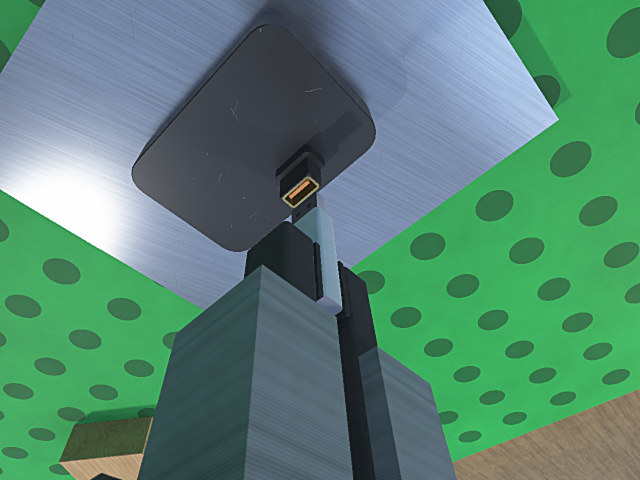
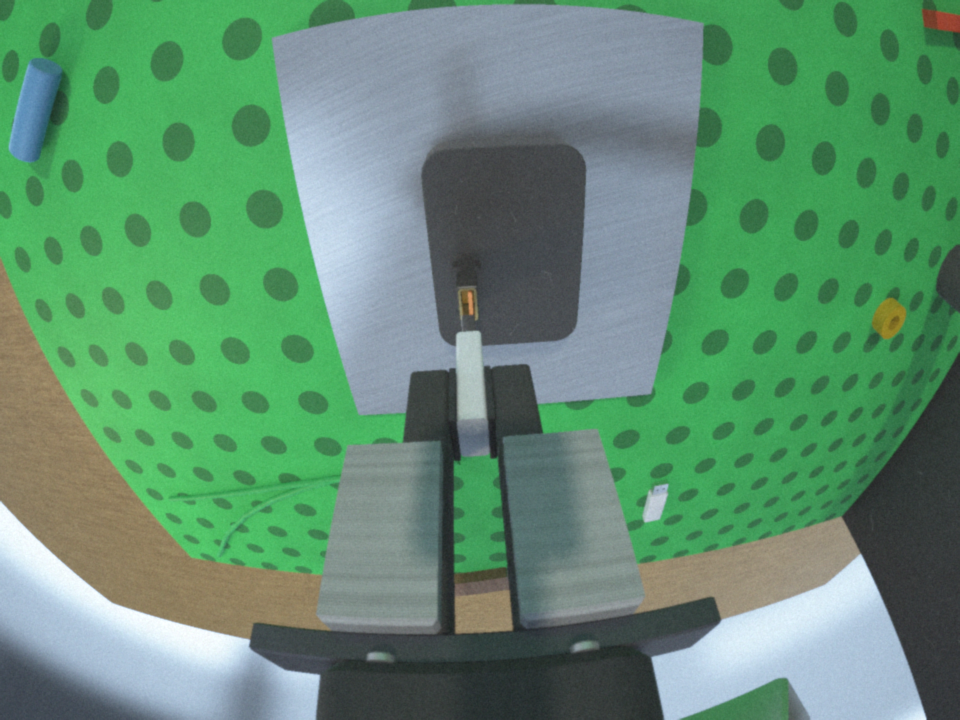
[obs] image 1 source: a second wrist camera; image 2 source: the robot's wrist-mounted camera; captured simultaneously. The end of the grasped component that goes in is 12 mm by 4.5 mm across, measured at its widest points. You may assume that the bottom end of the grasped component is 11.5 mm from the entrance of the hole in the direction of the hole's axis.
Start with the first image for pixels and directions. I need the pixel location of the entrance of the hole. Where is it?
(300, 192)
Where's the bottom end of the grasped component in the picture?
(307, 204)
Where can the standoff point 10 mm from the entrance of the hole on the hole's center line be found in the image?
(301, 207)
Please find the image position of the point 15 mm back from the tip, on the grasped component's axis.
(308, 230)
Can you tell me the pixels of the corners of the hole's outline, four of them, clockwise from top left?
(284, 198), (308, 177), (317, 186), (293, 206)
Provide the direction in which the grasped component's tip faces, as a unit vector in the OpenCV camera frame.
[-0.04, -0.61, 0.79]
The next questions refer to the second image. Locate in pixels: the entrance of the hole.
(468, 305)
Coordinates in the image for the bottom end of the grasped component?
(469, 329)
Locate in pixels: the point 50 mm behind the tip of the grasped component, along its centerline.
(473, 434)
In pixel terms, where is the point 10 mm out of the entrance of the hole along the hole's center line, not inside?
(468, 319)
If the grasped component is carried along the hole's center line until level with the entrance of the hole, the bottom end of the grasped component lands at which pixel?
(468, 312)
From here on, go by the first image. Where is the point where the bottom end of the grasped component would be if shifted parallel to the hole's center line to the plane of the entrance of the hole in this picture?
(306, 187)
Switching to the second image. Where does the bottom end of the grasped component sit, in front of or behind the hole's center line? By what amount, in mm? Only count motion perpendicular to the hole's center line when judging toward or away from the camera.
Behind, 3.1 mm
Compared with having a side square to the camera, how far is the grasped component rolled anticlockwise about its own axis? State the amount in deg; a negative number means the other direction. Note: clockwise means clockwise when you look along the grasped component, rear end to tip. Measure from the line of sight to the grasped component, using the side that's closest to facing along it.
2
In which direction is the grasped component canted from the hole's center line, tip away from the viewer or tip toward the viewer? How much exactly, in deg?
0 degrees
